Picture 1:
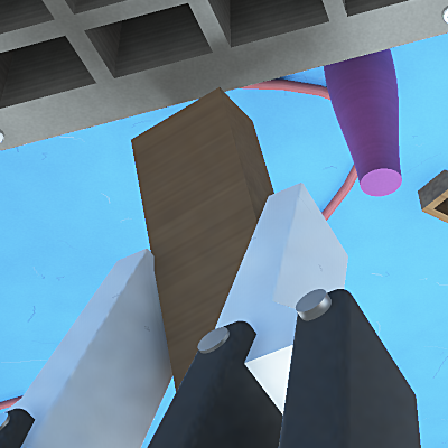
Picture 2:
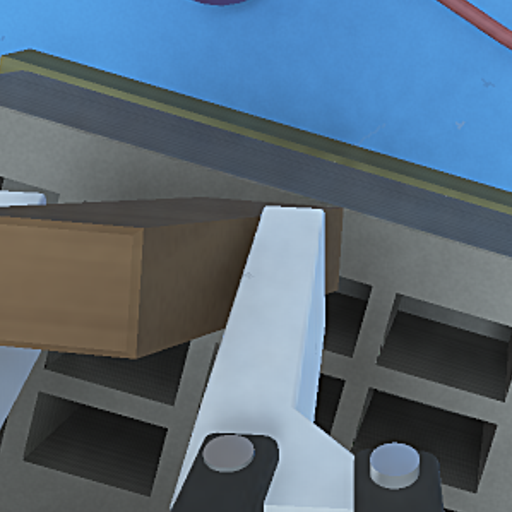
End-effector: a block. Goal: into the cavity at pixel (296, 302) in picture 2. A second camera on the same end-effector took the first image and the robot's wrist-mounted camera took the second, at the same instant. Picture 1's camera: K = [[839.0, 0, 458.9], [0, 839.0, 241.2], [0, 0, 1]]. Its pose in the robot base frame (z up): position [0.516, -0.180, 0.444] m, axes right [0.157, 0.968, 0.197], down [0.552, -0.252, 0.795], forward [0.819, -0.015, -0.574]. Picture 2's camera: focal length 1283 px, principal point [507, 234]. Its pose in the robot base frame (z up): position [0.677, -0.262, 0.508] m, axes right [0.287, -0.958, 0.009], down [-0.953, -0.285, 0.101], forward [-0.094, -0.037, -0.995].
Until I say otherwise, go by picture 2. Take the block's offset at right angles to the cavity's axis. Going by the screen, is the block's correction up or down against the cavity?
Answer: The correction is down on the screen.
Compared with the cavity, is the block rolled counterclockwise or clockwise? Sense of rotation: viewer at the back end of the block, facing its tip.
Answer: Counterclockwise
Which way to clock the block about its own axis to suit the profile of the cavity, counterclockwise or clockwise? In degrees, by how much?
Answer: Clockwise, 13°
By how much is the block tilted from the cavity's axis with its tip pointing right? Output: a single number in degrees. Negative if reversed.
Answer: +7
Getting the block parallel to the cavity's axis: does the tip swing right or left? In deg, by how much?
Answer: Left, 7°
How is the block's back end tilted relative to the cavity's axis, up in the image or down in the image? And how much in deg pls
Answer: Up, 8°
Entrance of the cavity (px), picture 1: [150, 41]
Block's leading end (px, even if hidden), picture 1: [192, 127]
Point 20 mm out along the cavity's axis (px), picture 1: [144, 97]
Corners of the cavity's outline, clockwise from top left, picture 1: [83, 30], [188, 2], [212, 52], [114, 78]
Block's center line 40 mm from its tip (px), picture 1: [225, 266]
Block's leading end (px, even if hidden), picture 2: [271, 242]
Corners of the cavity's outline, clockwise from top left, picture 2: [240, 246], [372, 285], [352, 358], [221, 319]
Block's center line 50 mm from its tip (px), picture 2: [141, 264]
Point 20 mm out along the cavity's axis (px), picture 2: [274, 333]
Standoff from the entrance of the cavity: 17 mm
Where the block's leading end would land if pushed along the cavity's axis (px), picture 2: [290, 223]
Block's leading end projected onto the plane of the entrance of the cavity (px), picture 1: [194, 81]
